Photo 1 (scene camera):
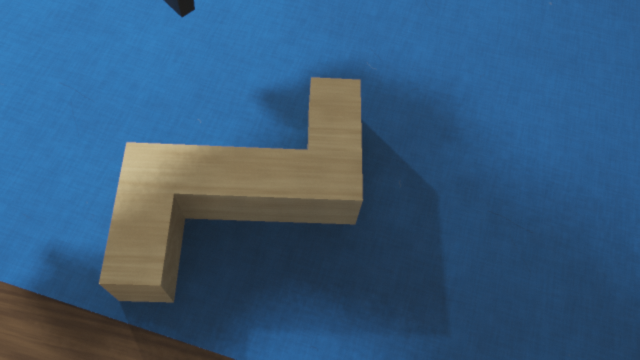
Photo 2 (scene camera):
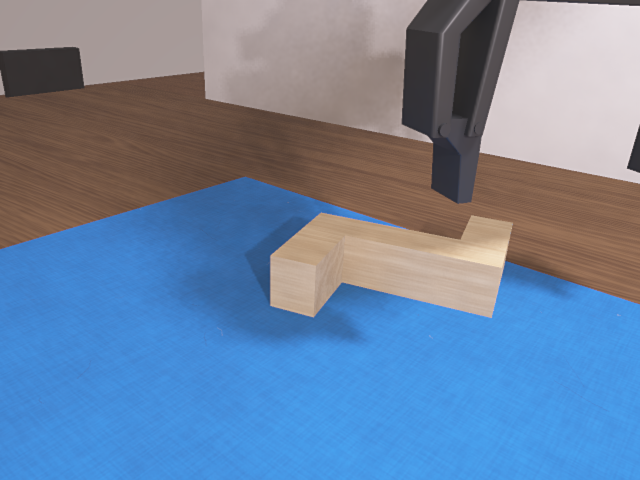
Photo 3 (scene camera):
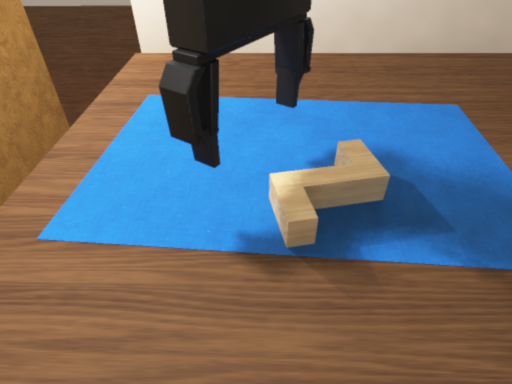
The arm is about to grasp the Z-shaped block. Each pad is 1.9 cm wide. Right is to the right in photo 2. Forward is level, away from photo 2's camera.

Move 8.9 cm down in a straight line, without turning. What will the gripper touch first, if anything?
The table
